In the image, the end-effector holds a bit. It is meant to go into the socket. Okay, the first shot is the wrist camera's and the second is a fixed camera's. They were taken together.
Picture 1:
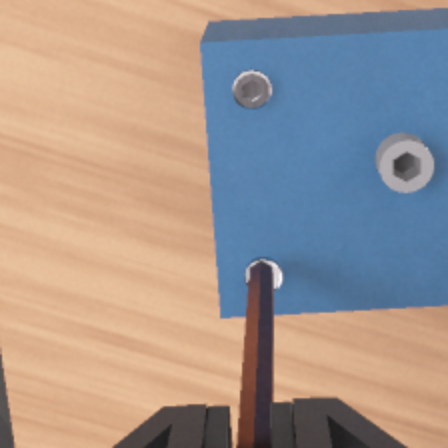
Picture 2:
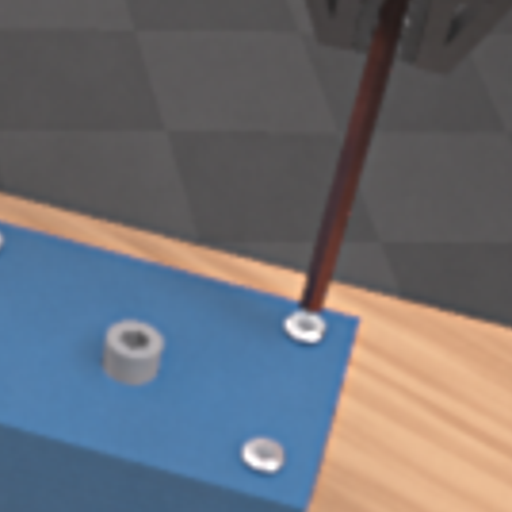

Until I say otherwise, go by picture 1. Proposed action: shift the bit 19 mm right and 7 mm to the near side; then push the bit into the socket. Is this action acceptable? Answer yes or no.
Yes. It's already straight, so go ahead.

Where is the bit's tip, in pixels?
(261,272)

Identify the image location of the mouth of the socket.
(406,166)

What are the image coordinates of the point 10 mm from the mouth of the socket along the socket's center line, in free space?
(422,192)

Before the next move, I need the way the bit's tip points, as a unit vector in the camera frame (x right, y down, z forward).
[0.01, -0.28, 0.96]

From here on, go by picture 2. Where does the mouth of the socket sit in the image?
(134,339)

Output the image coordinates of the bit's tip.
(310,307)

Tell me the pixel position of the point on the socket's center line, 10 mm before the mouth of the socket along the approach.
(149,267)

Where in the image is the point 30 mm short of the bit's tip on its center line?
(374,82)

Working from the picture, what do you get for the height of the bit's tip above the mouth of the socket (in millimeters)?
2 mm

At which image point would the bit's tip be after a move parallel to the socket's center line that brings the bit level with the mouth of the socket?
(307,320)

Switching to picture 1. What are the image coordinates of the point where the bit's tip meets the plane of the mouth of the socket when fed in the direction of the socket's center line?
(261,266)

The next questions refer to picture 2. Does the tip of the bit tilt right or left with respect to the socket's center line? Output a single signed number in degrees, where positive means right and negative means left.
-1

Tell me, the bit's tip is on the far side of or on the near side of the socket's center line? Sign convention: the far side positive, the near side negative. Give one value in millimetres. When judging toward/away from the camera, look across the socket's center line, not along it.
10

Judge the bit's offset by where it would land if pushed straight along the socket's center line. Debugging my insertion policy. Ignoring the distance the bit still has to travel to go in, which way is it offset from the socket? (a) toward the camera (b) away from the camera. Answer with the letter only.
b
